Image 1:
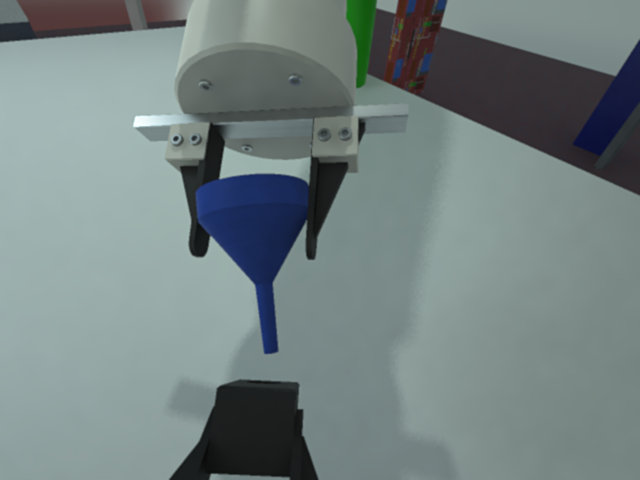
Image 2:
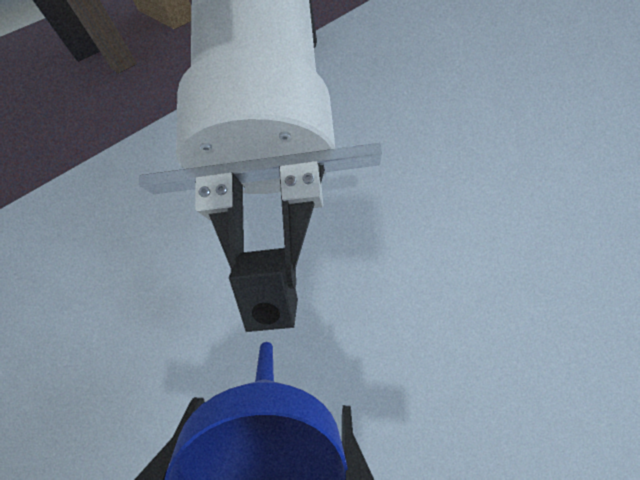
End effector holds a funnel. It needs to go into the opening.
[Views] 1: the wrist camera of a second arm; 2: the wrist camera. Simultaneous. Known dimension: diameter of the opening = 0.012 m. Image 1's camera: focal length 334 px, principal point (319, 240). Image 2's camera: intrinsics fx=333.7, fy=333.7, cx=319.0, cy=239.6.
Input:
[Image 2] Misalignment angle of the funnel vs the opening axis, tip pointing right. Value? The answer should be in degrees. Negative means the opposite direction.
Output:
-5
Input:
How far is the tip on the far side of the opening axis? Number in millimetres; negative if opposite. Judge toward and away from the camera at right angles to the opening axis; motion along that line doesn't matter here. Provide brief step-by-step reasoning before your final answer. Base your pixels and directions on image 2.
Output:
Image 2: tip at (266, 347), opening at (265, 313)
Image 1: tip at (271, 352), opening at (264, 382)
Let g be the gap along the axis, d the offset away from image 2's camera, and s the offset to the right in image 2
s ≈ 3.3 mm
In image 2 it looks 13.1 mm out along the axis: 0.66 g + 0.75 d - 0.01 s = 13.1
In image 1 it looks 10.2 mm out along the axis: 1.0 g + 0.06 d + 0.03 s = 10.2
Solving: g = 9.6 mm, d = 9.1 mm
So: 9.1
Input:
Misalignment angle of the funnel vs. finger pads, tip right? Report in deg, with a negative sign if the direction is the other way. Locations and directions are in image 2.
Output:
-9
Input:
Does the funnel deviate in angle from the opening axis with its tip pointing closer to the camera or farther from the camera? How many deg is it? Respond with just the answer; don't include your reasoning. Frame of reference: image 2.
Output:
Farther, 15°
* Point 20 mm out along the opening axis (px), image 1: (270, 320)
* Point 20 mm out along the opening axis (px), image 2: (256, 349)
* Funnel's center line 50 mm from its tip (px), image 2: (260, 450)
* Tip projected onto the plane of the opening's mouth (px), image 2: (269, 331)
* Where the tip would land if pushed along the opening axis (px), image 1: (268, 380)
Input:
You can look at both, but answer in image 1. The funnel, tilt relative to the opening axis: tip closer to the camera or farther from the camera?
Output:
Farther
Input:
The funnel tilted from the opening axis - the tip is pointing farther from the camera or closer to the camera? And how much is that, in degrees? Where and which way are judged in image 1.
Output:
Farther, 11°
